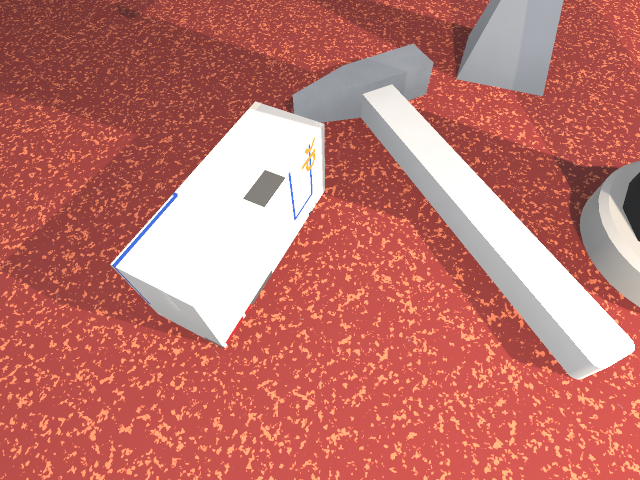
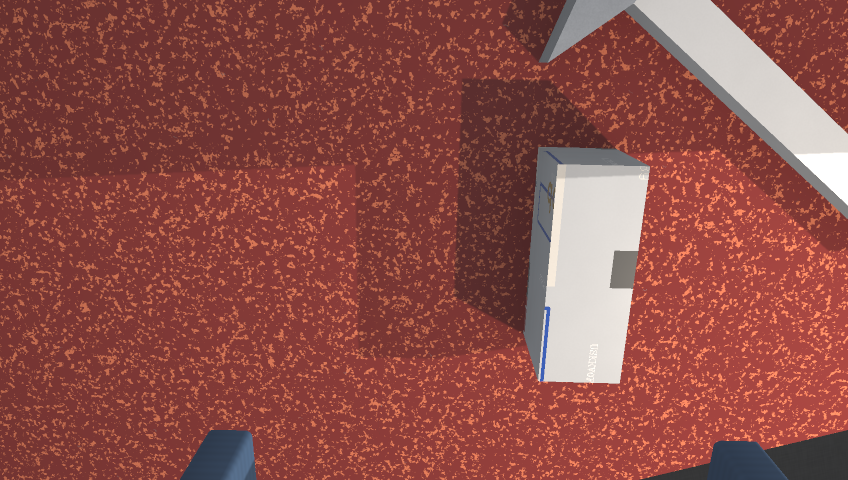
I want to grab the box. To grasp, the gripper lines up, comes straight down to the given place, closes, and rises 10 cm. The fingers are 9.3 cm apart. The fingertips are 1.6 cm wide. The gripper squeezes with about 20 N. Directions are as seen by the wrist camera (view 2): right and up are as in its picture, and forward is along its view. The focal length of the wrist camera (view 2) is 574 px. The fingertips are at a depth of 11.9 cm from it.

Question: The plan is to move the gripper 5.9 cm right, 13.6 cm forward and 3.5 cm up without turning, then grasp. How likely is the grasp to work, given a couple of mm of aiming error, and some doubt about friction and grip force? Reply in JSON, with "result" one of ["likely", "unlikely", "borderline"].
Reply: {"result": "likely"}

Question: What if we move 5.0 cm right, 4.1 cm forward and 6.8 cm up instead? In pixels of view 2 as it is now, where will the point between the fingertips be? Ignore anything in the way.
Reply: (643, 168)

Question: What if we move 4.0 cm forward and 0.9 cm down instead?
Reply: (465, 448)

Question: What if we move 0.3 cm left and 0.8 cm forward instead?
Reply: (462, 459)
